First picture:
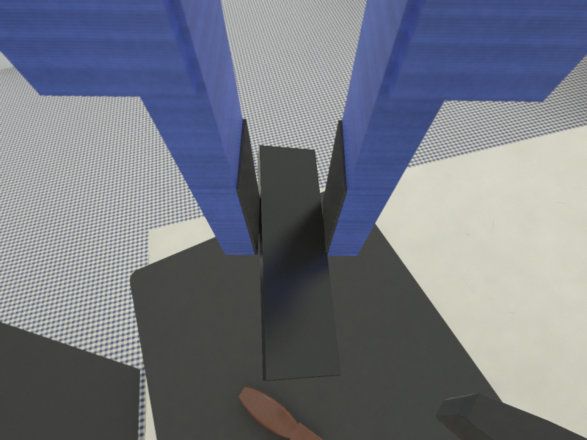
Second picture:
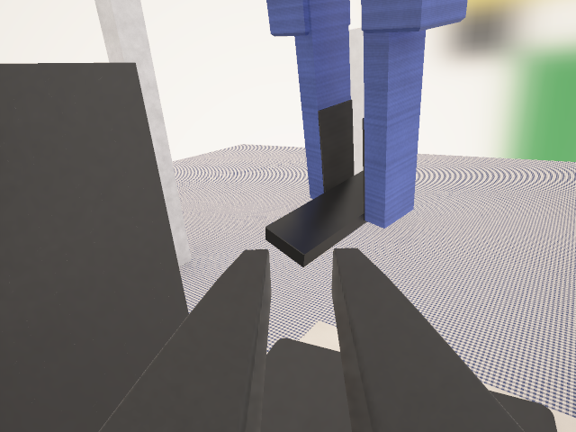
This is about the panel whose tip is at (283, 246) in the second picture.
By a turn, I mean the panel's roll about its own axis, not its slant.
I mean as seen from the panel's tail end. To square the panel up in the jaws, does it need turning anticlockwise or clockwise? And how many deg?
clockwise, 12°
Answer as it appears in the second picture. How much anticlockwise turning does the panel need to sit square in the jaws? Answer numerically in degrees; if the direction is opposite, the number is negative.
+12
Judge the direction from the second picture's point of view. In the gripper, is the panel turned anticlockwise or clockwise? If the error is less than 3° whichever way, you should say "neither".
clockwise
